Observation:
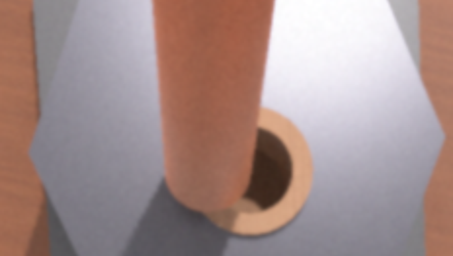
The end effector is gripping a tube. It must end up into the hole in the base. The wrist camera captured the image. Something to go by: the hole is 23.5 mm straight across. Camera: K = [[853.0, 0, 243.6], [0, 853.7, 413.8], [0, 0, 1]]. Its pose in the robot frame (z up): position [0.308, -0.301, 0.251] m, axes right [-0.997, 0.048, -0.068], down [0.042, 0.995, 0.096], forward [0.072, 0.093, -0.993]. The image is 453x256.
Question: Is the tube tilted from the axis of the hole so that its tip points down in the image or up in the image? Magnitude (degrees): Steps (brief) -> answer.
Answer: Tip at (207, 171)
50 mm back along its center line: (211, 67)
If it were straight, that would be at (207, 125)
The difference has a component of 59.9 px up in the image
At about 4.95 px/mm, that's 59.9 / 4.95 = 12.1 mm
Its tail end leans asin(12.1 / 50) = 14° that way, so its tip points down in the image
So: down, 14 degrees
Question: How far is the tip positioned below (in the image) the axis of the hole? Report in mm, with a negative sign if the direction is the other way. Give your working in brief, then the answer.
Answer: Tip at (207, 171), hole at (250, 169)
Gap along the axis ≈ 5.3 mm
Pushed straight in, it lands at (207, 175)
Its miss has a component of 5.4 px down in the image
Scale that way ≈ 3.75 px/mm
Offset = 5.4 / 3.75 = 1.4 mm
So: 1.4
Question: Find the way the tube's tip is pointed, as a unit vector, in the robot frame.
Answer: [0.14, 0.24, -0.96]
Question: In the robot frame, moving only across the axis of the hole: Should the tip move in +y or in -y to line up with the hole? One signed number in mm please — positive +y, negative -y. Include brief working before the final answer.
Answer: Move right ≈ 11.7 mm, along [-0.99, 0.05, -0.11]
Move down in the image ≈ -1.4 mm, along [0.05, 1.00, 0.01]
y: 11.7 × 0.05 + -1.4 × 1.0 = -0.8 mm
So: -0.8
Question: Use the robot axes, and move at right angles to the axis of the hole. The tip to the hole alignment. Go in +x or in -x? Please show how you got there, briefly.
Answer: Move right ≈ 11.7 mm, along [-0.99, 0.05, -0.11]
Move down in the image ≈ -1.4 mm, along [0.05, 1.00, 0.01]
x: 11.7 × -0.99 + -1.4 × 0.05 = -11.7 mm
So: -x
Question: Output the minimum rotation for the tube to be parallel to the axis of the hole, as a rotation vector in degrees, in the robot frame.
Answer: [-14, 2, -2]
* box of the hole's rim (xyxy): [207, 126, 293, 213]
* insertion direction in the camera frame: [-0.04, -0.09, 1.00]
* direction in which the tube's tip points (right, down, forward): [-0.06, 0.15, 0.99]
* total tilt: 14 degrees
